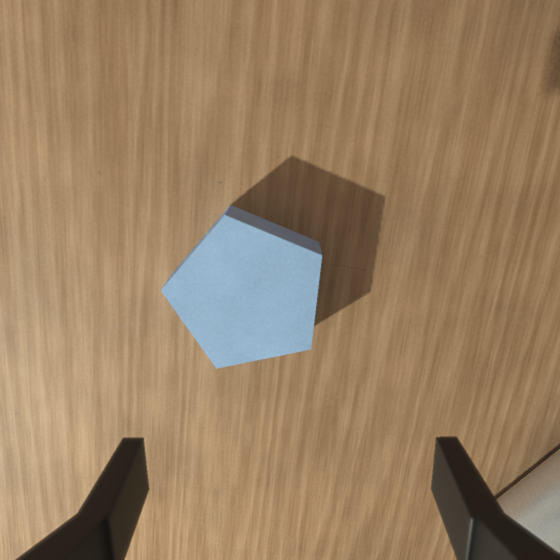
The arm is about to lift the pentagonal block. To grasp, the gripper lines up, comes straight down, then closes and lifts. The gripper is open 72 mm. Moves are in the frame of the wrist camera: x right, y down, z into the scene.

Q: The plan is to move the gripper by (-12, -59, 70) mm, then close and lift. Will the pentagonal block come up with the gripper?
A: Yes

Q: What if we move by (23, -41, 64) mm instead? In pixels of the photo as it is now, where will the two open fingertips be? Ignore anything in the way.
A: (251, 295) and (446, 294)

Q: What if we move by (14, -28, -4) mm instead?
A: (198, 354) and (493, 353)
